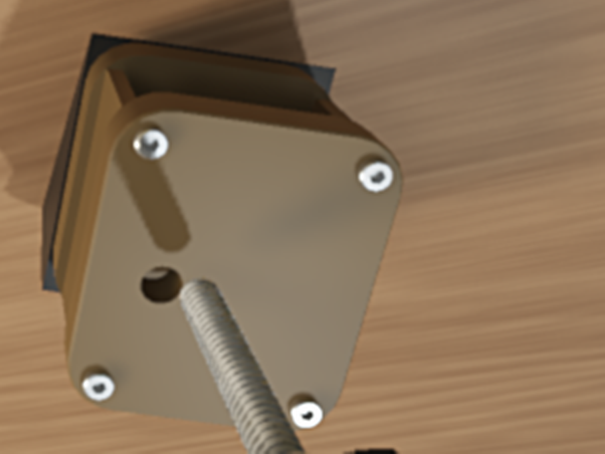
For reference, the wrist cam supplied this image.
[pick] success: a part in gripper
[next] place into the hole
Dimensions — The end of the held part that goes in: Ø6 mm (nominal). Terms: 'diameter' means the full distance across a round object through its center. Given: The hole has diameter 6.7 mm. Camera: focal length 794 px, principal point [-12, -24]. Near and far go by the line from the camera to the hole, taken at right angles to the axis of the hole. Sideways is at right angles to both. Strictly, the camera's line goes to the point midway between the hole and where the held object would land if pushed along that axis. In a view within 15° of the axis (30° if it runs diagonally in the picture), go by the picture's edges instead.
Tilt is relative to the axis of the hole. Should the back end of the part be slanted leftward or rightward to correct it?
It should be slanted leftward.

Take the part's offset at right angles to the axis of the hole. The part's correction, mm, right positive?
-4.8 mm

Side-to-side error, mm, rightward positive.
4.8 mm

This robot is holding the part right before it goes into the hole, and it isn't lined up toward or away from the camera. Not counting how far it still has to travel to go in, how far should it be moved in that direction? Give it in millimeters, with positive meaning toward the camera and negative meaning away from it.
-1.5 mm

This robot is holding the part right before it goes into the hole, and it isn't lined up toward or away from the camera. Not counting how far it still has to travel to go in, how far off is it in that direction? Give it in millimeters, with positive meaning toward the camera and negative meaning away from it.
+1.5 mm

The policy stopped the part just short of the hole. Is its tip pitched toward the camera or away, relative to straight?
Its tip is pitched away from the camera.

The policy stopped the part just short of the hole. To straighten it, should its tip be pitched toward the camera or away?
Its tip should be pitched toward the camera.

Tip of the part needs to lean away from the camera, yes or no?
No
